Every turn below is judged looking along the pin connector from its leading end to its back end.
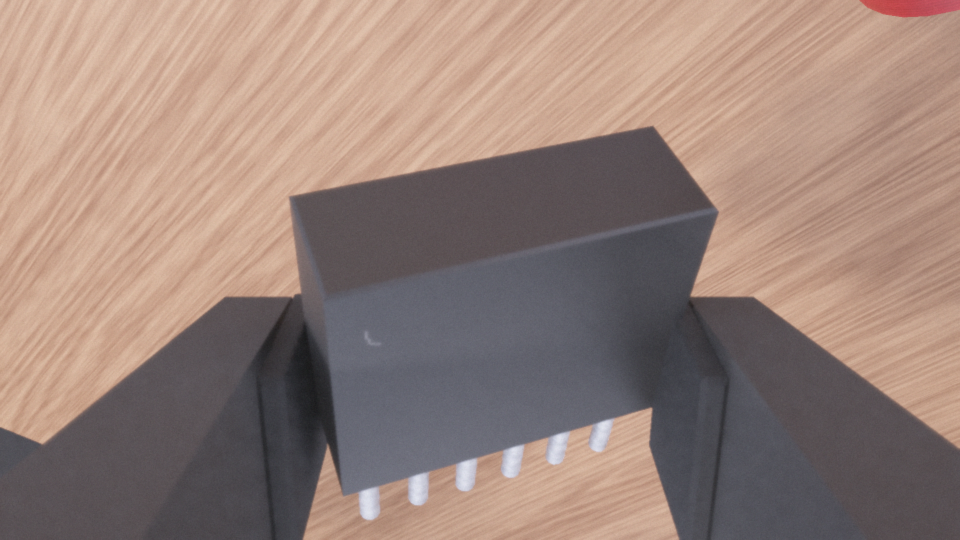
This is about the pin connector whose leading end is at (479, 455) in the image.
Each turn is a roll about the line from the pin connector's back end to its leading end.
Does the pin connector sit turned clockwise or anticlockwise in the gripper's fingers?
clockwise
